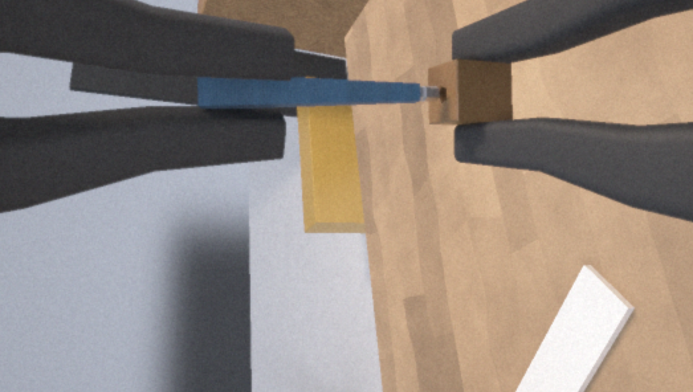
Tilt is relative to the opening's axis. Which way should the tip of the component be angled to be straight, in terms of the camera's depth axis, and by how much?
Away from the camera, 14°
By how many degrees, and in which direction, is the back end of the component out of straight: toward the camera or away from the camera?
14°, away from the camera
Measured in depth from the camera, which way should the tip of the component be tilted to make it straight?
Away from the camera
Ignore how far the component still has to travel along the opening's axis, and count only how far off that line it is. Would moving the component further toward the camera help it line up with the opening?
No
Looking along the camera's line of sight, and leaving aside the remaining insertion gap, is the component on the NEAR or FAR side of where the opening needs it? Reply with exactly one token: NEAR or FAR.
NEAR
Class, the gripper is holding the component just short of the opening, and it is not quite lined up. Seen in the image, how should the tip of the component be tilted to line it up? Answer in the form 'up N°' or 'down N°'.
down 2°
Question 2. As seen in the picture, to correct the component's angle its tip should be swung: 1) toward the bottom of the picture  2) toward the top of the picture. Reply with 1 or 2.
1
